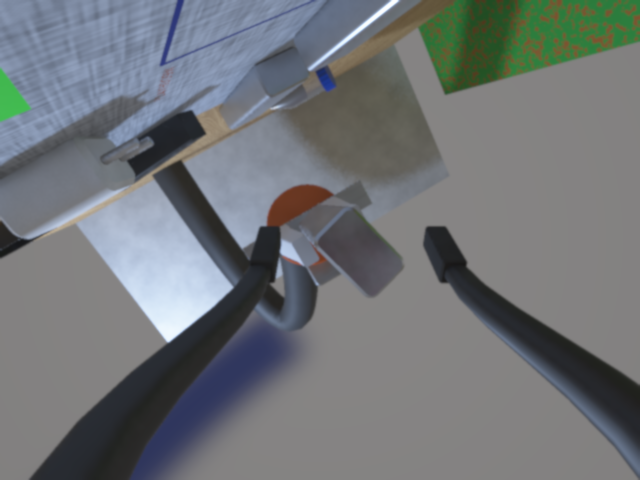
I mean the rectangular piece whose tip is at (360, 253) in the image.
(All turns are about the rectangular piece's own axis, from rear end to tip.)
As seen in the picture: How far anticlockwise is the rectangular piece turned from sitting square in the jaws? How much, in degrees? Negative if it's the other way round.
15

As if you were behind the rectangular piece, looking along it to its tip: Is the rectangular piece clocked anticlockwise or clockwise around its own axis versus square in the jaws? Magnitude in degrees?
Clockwise, 15°

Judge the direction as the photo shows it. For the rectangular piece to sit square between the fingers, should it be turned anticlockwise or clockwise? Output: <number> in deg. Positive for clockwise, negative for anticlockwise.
15

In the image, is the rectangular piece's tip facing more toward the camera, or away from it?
Toward
